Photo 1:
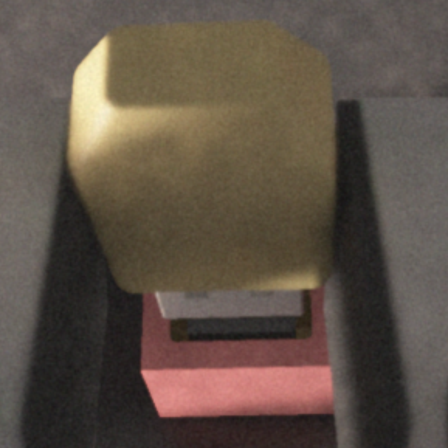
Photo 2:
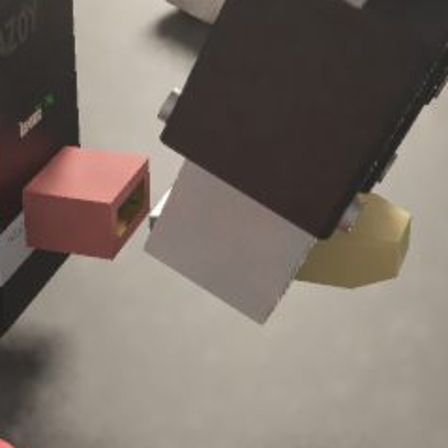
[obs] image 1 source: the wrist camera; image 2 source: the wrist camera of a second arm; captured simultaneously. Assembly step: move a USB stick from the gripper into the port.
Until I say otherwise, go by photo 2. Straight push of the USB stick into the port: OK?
Yes. It's lined up and straight, so guide it straight in.
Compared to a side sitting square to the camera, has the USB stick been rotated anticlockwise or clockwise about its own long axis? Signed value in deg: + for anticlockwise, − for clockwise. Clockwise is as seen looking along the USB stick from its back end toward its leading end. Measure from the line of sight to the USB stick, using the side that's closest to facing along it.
28.8
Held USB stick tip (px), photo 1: (233, 292)
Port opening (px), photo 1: (240, 312)
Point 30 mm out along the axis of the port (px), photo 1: (215, 163)
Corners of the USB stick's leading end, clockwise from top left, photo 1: (164, 269), (302, 265), (304, 316), (163, 319)
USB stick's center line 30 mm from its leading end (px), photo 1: (204, 128)
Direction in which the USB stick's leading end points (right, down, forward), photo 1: [0.08, 0.54, 0.84]
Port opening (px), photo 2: (131, 207)
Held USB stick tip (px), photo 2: (161, 210)
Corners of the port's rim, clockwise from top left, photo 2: (144, 176), (145, 204), (117, 239), (116, 210)
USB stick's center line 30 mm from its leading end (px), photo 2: (349, 238)
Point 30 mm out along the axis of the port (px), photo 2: (315, 233)
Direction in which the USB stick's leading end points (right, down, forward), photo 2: [-0.92, -0.13, 0.36]
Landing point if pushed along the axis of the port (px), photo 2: (132, 206)
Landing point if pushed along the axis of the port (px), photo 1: (237, 312)
